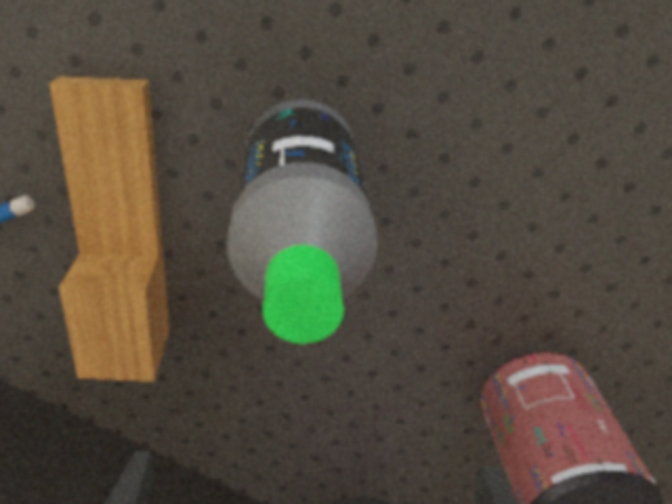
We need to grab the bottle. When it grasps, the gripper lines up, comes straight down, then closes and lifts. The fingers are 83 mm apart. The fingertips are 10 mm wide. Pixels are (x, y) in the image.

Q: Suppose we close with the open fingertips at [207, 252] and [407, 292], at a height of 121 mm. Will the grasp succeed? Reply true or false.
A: true
